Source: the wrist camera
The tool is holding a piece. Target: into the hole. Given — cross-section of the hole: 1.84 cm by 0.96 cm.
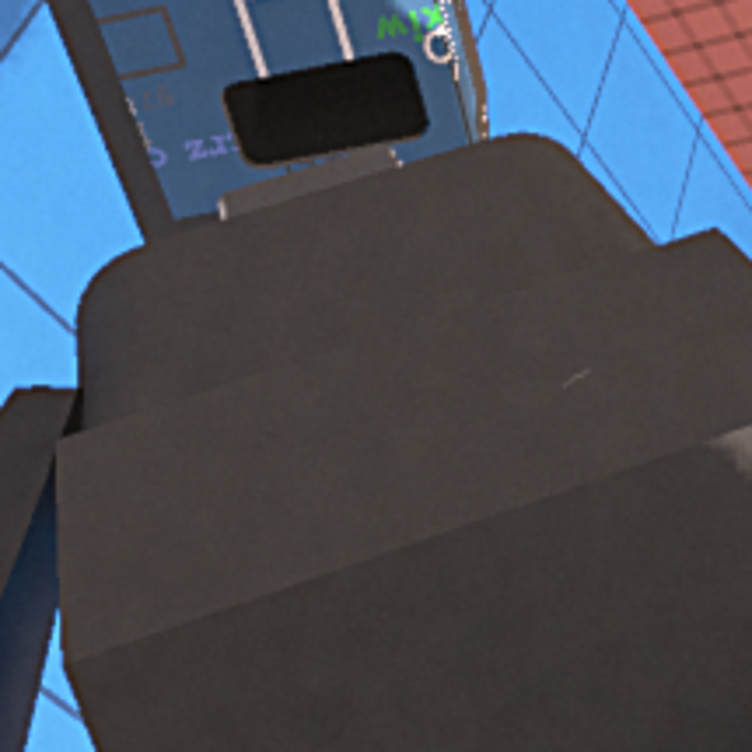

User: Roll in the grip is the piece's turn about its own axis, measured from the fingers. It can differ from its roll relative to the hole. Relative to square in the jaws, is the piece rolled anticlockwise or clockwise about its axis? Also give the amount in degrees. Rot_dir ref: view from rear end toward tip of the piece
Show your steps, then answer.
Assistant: Across its tip, its midline runs from (230, 228) to (393, 177)
Square in the fingers, that would run from (227, 210) to (395, 194)
So it's rolled about 13° anticlockwise
=> Anticlockwise, 13°
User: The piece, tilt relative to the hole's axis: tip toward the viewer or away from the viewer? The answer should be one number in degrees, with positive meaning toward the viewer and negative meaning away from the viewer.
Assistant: -13
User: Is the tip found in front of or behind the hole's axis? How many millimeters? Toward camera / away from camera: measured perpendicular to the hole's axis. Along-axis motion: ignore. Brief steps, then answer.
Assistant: Tip at (312, 202), hole at (325, 111)
Gap along the axis ≈ 11.5 mm
Pushed straight in, it lands at (321, 133)
Its miss has a component of 22.2 px away from the viewer
Scale that way ≈ 8.76 px/mm
Offset = 22.2 / 8.76 = 2.5 mm
=> Behind, 2.5 mm
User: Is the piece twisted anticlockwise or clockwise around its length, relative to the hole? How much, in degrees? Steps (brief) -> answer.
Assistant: Across its tip, its midline runs from (230, 228) to (393, 177)
Matched to the hole, that would run from (230, 230) to (392, 175)
So it's rolled about 2° clockwise
=> Clockwise, 2°
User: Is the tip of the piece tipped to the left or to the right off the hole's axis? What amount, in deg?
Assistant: Left, 13°
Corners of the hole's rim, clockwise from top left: (218, 87), (407, 50), (430, 135), (247, 170)
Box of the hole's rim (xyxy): [218, 50, 430, 170]
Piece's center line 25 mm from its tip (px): (371, 336)
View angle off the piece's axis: 26°
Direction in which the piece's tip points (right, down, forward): [-0.24, -0.32, 0.92]
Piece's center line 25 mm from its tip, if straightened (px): (287, 395)
